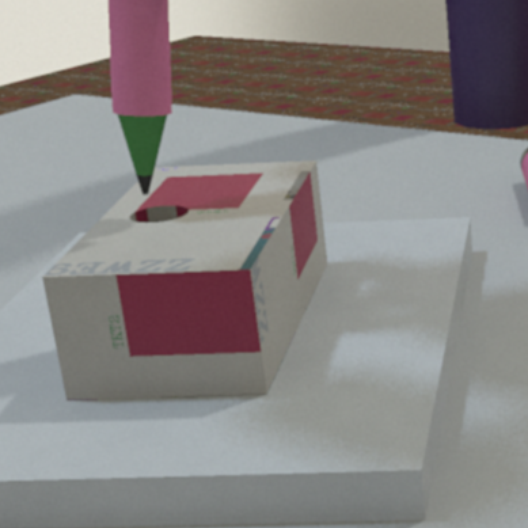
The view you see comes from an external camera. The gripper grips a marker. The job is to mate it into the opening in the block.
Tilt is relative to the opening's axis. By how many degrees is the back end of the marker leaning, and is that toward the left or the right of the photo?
7°, toward the right.

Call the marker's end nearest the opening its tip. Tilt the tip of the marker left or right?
Right

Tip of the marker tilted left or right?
Left

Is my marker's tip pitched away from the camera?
No.

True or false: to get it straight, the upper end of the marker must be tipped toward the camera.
True

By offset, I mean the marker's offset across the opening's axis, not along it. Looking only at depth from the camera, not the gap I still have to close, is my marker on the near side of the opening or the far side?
It's on the near side.

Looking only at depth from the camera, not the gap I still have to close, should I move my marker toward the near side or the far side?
Toward the far side.

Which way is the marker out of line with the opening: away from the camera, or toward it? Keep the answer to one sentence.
It is out of line toward the camera.

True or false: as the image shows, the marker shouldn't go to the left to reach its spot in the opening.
True
